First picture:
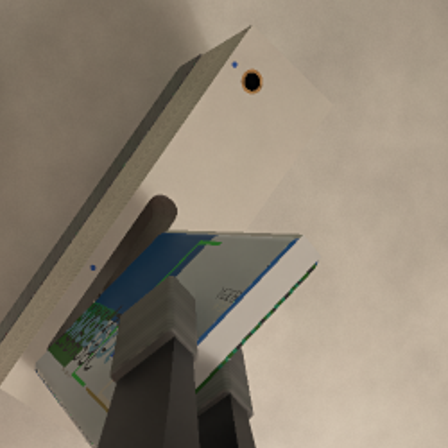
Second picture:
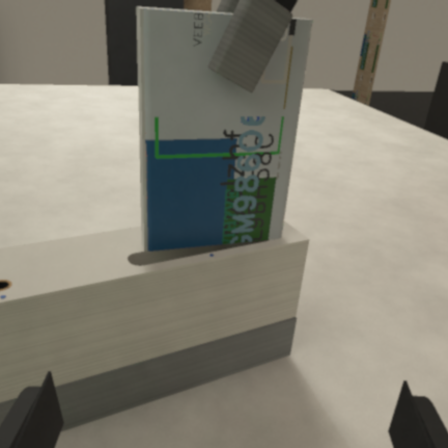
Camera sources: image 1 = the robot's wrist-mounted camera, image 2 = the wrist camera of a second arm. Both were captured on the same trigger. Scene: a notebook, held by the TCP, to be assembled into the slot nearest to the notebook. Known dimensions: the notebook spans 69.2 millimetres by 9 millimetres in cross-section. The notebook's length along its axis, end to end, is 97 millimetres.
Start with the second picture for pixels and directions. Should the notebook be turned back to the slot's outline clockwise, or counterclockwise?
counterclockwise
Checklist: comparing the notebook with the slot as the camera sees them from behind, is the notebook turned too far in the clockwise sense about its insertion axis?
Yes
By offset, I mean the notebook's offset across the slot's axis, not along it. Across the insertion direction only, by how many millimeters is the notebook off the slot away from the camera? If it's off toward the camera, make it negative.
+7 mm
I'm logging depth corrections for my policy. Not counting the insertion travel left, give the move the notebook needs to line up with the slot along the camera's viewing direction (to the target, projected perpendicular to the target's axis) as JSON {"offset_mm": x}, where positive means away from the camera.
{"offset_mm": -7}
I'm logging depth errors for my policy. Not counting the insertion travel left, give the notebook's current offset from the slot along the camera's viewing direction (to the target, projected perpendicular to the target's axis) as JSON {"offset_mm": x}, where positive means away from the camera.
{"offset_mm": 7}
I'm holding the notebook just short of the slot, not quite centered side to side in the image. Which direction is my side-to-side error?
Rightward.
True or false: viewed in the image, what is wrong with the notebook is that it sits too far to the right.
True
